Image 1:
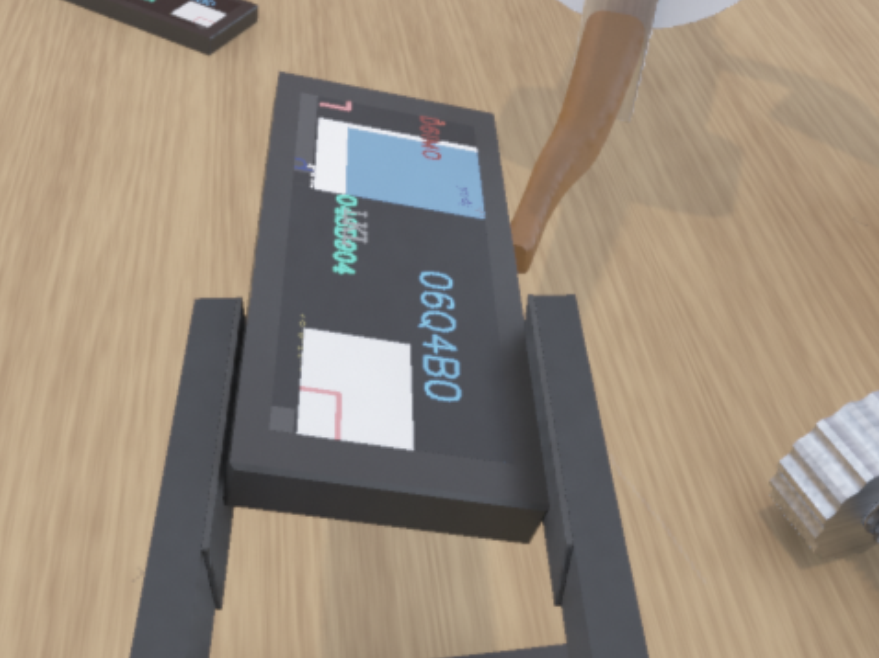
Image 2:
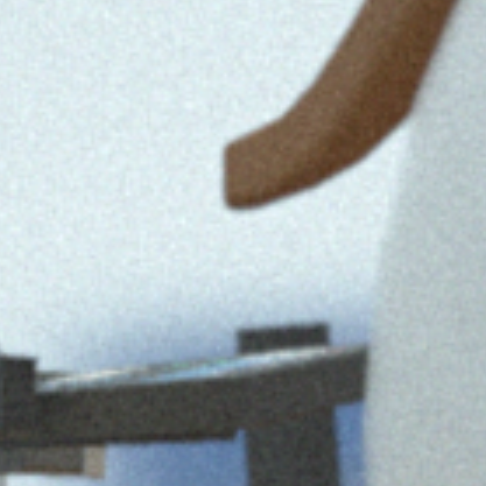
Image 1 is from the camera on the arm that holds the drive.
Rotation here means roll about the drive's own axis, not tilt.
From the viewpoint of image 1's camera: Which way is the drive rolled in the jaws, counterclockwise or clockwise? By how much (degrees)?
clockwise, 13.3 degrees
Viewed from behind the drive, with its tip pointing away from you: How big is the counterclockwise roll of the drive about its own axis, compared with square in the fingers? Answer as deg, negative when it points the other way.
-13.3
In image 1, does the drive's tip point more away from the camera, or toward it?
away
